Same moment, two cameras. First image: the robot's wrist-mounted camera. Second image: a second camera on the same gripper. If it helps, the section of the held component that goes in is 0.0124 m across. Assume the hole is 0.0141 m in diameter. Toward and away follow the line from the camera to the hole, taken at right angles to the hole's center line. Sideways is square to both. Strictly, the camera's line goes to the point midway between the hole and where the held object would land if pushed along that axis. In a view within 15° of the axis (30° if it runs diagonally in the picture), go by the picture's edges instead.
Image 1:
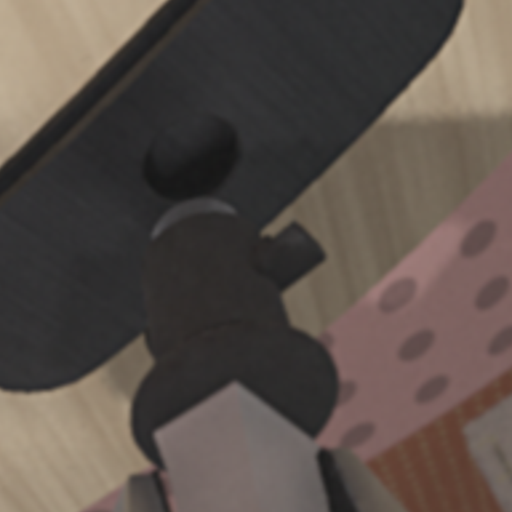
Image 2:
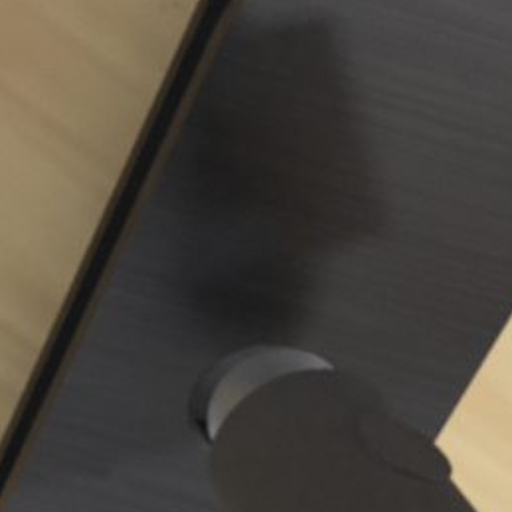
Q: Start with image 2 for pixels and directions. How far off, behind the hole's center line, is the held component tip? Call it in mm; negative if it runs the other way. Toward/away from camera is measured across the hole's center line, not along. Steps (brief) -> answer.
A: Image 2: tip at [273, 405], hole at [267, 408]
Image 1: tip at [196, 233], hole at [193, 161]
Let g be the gap along the axis, d the offset away from image 2's camera, and s the offset to the right in image 2
s ≈ 0.6 mm
In image 2 it looks -0.1 mm out along the axis: 0.69 g + 0.73 d = -0.1
In image 1 it looks 8.7 mm out along the axis: 0.64 g - 0.64 d - 0.43 s = 8.7
Solving: g = 7.1 mm, d = -6.9 mm
So: -6.9

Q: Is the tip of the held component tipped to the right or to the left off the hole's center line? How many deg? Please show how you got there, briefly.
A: Tip at [273, 405]
10 mm back along its center line: [325, 485]
If it were straight, that would be at [307, 492]
The difference has a component of 19.4 px to the right
At about 12.64 px/mm, that's 19.4 / 12.64 = 1.5 mm
Its back end leans asin(1.5 / 10) = 9° that way, so its tip points to the left
So: Left, 9 degrees
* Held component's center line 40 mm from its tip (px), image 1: [247, 469]
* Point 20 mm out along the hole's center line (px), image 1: [243, 251]
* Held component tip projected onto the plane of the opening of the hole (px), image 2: [252, 351]
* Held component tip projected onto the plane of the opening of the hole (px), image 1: [181, 202]
